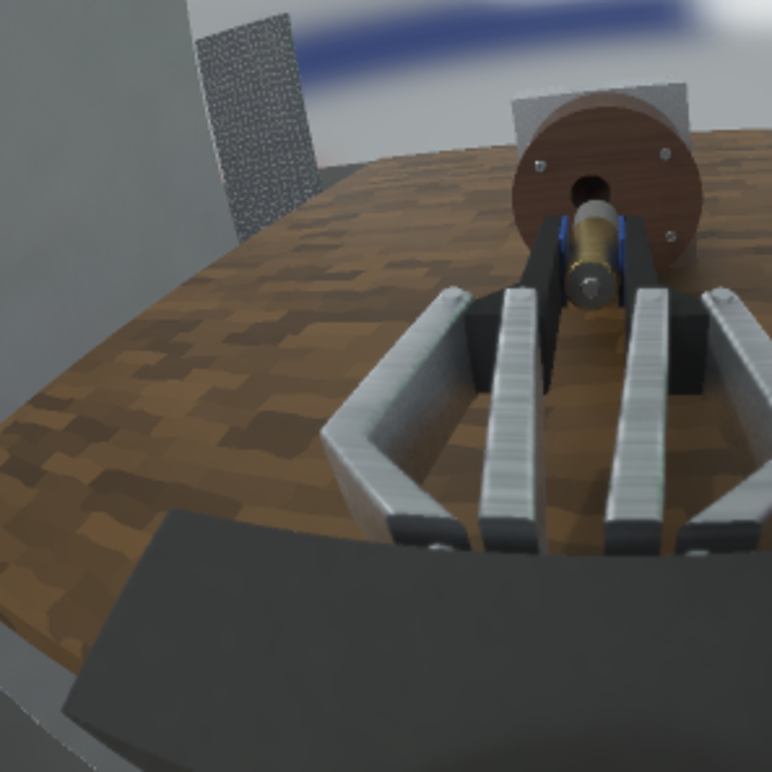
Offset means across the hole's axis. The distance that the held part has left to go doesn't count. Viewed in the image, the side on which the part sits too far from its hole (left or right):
Right

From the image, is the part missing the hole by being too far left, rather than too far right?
No
